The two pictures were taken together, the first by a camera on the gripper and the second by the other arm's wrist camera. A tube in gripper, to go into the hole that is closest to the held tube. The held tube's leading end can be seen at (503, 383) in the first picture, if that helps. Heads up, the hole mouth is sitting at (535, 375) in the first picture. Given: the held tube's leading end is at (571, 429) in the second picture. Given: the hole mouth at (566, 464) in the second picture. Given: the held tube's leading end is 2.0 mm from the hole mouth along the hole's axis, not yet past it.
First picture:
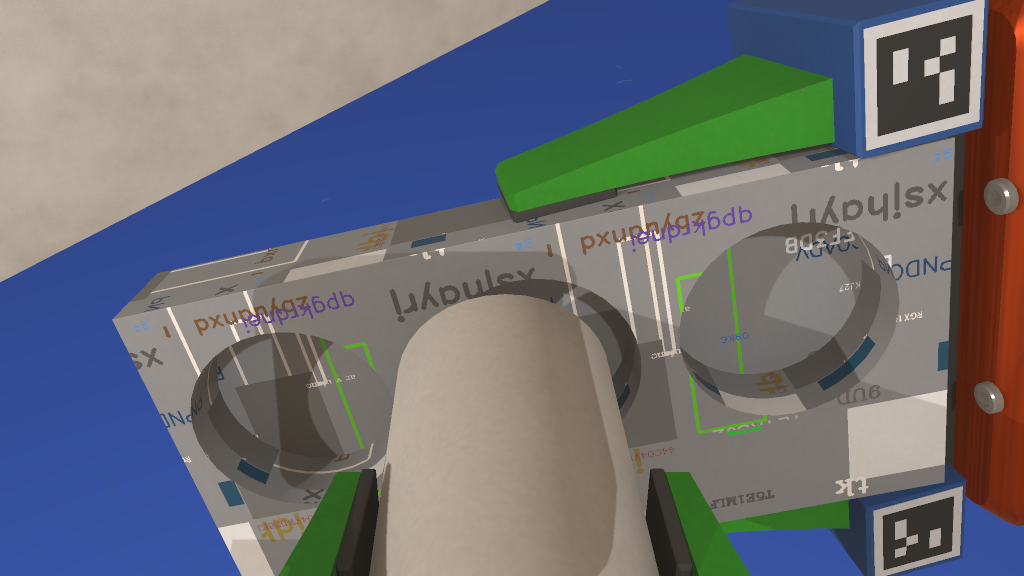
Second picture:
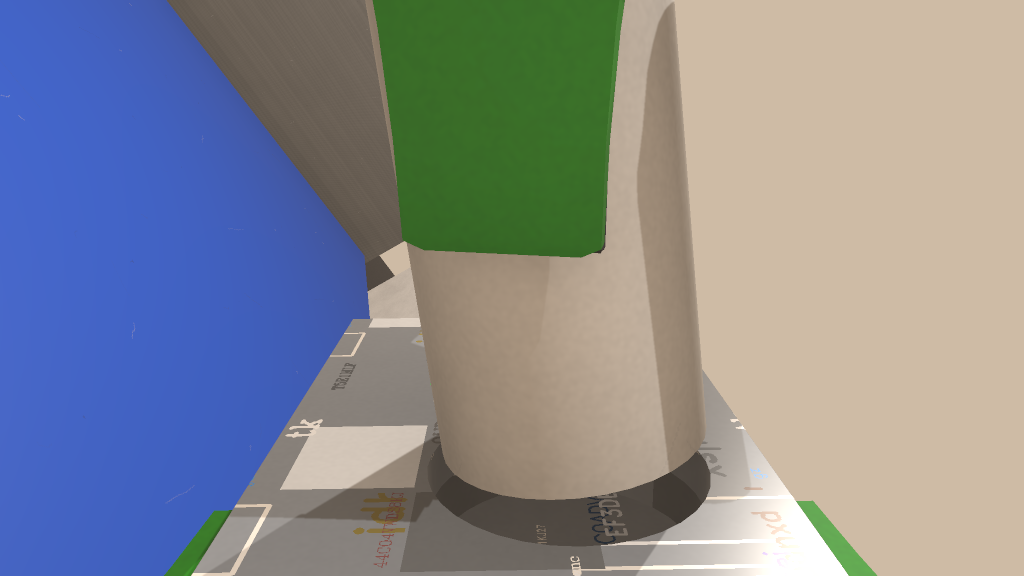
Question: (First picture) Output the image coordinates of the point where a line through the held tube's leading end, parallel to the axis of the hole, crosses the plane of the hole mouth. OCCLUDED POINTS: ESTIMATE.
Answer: (503, 375)
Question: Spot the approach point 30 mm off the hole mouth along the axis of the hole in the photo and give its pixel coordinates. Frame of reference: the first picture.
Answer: (549, 519)
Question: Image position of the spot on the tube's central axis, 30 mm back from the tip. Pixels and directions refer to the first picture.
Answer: (512, 556)
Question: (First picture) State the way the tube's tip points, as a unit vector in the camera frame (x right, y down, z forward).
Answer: [-0.03, -0.53, 0.85]
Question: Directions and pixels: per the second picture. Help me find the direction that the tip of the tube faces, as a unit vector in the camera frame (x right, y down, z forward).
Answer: [0.14, 0.96, 0.25]
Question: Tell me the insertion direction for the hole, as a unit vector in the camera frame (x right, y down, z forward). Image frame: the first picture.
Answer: [-0.01, -0.43, 0.90]
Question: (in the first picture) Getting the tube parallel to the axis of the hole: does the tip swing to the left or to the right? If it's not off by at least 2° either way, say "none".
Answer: none
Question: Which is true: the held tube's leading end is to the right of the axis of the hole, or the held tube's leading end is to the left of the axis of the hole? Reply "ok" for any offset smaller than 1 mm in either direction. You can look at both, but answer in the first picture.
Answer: left
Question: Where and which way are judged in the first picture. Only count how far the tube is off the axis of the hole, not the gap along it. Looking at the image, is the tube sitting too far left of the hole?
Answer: Yes
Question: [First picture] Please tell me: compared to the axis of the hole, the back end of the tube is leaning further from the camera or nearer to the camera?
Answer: further
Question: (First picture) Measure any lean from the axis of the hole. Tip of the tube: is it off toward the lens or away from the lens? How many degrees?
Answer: Toward the lens, 6.8°
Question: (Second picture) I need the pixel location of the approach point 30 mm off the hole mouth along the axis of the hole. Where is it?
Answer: (568, 197)
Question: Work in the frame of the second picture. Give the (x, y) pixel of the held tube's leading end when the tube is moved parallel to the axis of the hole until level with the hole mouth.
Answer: (571, 445)
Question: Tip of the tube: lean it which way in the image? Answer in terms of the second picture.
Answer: Left
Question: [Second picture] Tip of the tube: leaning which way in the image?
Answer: Right
